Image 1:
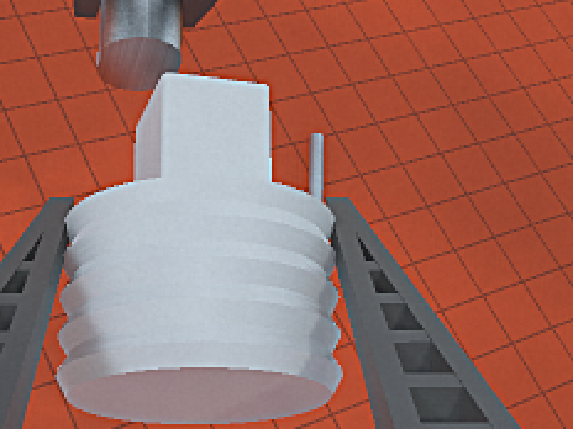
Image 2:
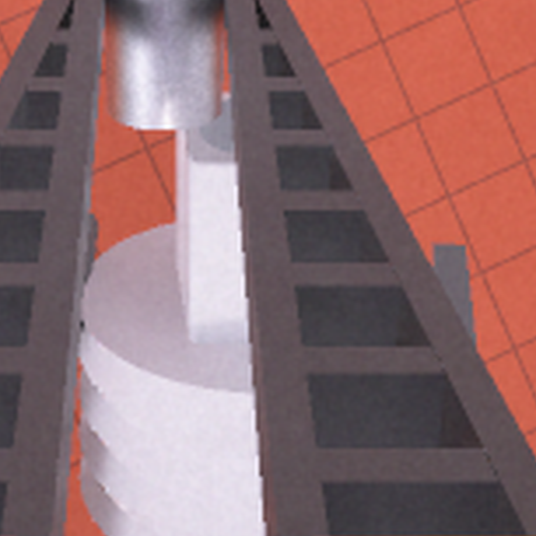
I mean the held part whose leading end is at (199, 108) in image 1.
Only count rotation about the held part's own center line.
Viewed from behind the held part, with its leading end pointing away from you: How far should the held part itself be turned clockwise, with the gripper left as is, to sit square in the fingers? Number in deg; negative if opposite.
-15
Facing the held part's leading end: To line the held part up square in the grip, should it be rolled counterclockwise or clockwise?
Clockwise
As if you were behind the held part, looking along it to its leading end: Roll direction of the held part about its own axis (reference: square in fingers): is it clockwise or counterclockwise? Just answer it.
Clockwise
